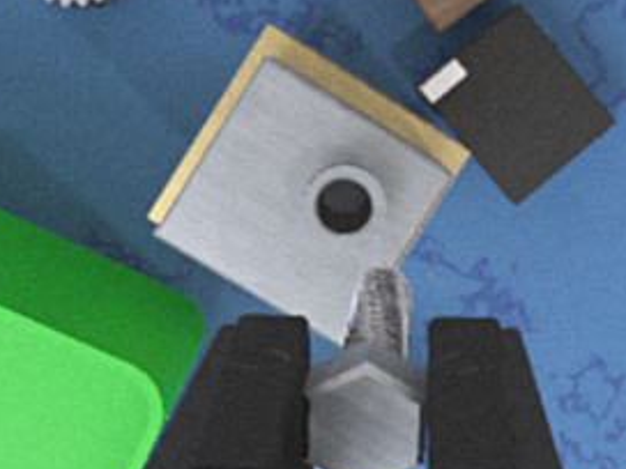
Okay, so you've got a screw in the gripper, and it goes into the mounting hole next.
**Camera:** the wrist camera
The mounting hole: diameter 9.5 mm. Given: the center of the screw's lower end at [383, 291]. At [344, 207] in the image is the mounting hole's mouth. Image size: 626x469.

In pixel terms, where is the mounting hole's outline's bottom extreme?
[344, 235]
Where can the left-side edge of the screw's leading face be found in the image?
[356, 291]
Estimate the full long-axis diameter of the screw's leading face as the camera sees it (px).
54 px
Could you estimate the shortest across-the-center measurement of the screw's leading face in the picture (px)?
51 px
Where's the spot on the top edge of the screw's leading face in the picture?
[383, 265]
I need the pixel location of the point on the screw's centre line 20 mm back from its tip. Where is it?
[376, 340]
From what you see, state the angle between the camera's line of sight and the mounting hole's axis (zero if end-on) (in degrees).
8°
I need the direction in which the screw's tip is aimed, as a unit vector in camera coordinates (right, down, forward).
[0.01, -0.19, 0.98]
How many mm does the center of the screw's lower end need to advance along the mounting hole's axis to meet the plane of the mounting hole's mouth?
Hard to tell from nearly end-on: roughly 17 to 37 mm. A side view would help.
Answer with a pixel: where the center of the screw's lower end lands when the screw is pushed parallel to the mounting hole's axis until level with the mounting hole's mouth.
[377, 254]
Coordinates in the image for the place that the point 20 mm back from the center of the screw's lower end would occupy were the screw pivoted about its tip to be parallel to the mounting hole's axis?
[389, 325]
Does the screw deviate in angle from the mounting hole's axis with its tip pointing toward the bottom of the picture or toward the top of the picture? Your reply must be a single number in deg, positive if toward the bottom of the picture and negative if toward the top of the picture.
-5
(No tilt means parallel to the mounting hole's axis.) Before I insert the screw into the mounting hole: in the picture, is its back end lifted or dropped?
Dropped
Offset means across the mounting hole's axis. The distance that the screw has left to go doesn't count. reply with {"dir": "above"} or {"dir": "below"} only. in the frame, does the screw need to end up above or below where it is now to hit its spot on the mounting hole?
{"dir": "above"}
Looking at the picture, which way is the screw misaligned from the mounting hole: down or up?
Down
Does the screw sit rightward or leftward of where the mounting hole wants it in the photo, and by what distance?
Rightward, 5 mm
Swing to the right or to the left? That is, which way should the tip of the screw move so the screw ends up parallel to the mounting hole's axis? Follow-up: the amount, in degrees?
left, 4°
